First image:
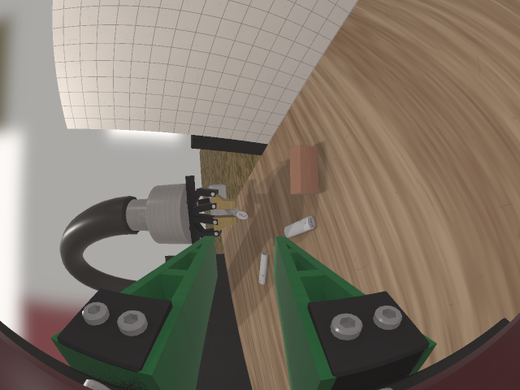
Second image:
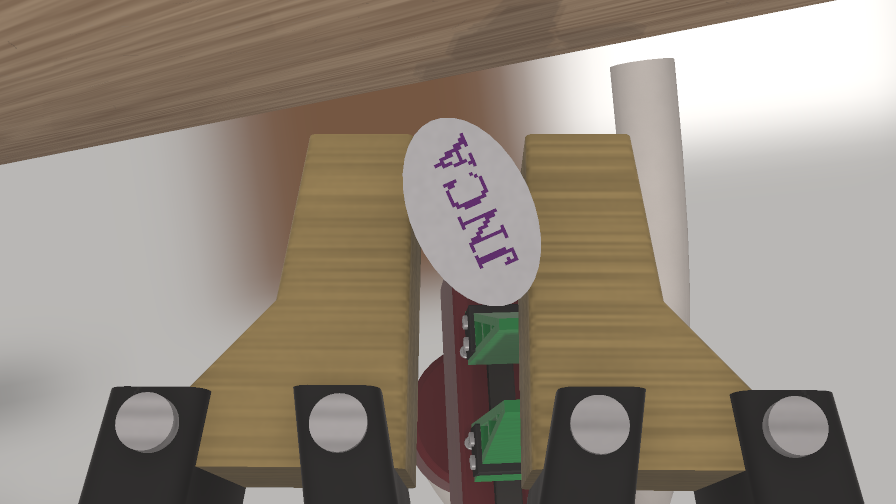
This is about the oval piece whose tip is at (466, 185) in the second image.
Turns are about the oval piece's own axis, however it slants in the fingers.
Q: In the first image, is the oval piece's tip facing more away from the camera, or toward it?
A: Toward
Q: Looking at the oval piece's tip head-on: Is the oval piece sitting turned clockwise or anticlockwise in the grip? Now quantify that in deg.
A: Clockwise, 24°
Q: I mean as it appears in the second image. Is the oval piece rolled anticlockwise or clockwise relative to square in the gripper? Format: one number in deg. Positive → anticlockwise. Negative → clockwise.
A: 24
